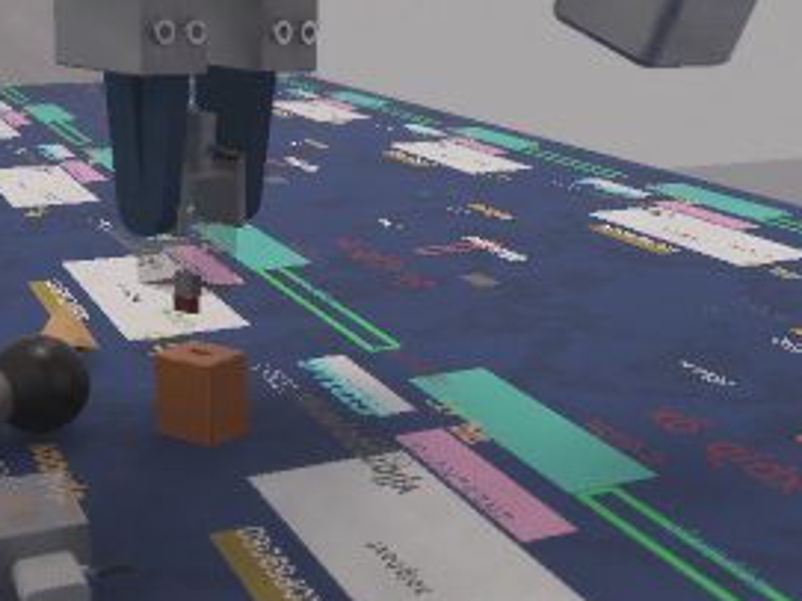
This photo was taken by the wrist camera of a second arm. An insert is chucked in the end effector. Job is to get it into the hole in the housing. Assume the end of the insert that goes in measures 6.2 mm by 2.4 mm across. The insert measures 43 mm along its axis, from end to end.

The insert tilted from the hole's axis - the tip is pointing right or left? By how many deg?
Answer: left, 5°

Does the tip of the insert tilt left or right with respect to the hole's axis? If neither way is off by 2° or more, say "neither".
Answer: left

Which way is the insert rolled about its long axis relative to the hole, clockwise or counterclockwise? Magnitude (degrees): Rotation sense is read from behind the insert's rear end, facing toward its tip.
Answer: Hard to tell from this view: somewhere between 11° clockwise and 36° counterclockwise. A closer look or another angle would help.

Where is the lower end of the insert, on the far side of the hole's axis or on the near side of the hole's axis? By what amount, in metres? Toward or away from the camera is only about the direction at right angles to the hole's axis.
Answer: Can't tell exactly from this view: somewhere between 0.005 m to the near side and 0.005 m to the far side. A closer look or another angle would help.
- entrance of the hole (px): (199, 352)
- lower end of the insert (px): (185, 311)
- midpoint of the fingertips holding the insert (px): (191, 227)
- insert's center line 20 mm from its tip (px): (188, 220)
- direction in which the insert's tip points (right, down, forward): [-0.10, 0.95, 0.28]
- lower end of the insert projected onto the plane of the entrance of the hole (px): (187, 355)
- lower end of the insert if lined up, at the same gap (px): (196, 308)
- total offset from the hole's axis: 0.003 m
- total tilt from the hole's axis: 5°
